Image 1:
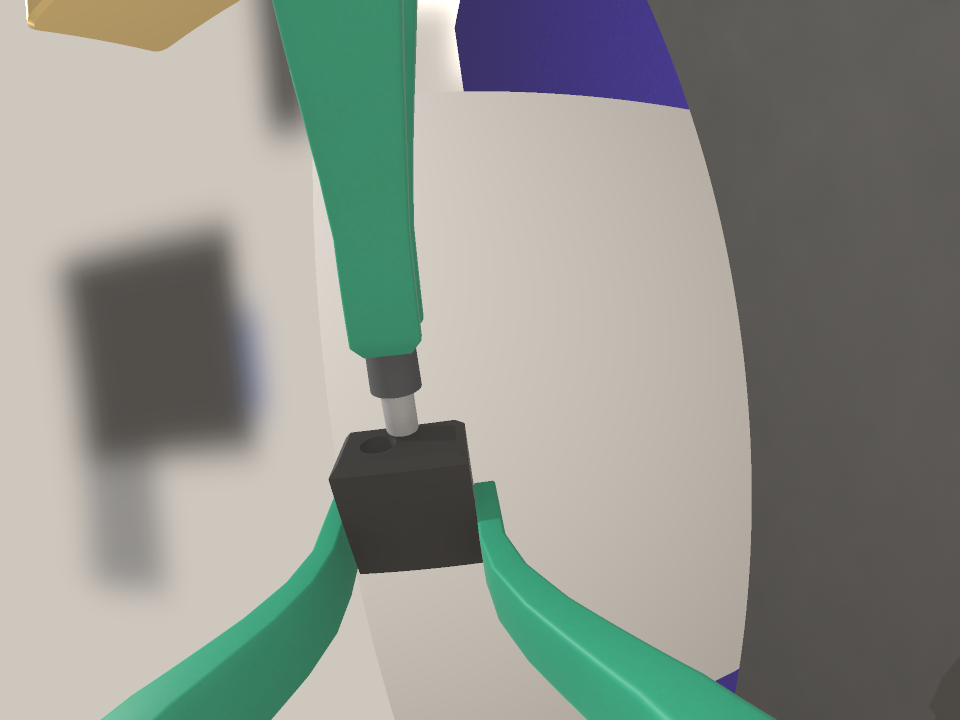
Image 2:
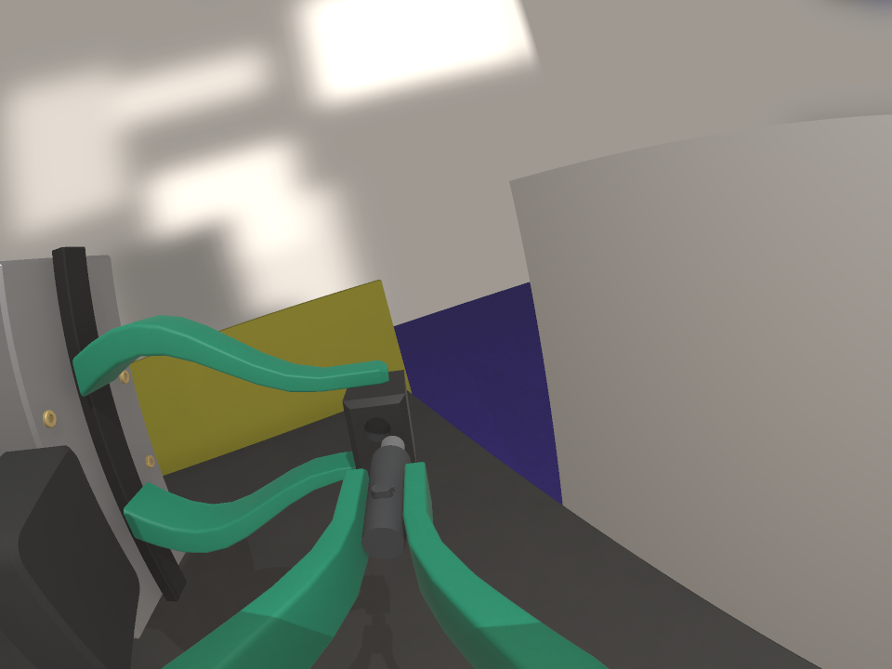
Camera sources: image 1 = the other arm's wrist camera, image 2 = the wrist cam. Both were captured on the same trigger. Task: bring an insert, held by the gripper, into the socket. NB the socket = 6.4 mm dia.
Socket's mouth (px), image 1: (377, 444)
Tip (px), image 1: (402, 429)
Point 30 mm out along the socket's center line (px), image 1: (343, 268)
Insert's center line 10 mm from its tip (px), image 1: (394, 376)
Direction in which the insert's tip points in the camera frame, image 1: [0.07, 0.94, 0.34]
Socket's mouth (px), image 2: (377, 429)
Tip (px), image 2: (392, 445)
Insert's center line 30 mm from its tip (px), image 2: (385, 523)
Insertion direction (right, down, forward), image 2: [-0.11, -0.19, 0.98]
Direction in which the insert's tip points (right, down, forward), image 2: [-0.07, -0.23, 0.97]
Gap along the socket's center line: 0.09 cm
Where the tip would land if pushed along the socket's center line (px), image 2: (392, 444)
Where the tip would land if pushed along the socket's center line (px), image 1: (403, 433)
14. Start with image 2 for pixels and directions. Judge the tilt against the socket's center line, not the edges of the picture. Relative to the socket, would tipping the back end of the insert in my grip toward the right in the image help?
Yes
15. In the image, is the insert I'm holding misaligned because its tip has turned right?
Yes
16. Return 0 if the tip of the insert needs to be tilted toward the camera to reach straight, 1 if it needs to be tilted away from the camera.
1
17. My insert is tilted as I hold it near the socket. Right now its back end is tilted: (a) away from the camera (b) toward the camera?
a
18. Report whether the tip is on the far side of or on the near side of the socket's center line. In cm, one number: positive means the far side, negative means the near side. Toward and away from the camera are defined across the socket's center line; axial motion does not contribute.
+0.36
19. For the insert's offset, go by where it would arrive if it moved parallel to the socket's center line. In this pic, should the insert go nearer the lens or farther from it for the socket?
Nearer
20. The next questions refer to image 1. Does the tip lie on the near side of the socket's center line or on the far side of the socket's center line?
Far side
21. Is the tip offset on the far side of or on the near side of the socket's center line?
Far side
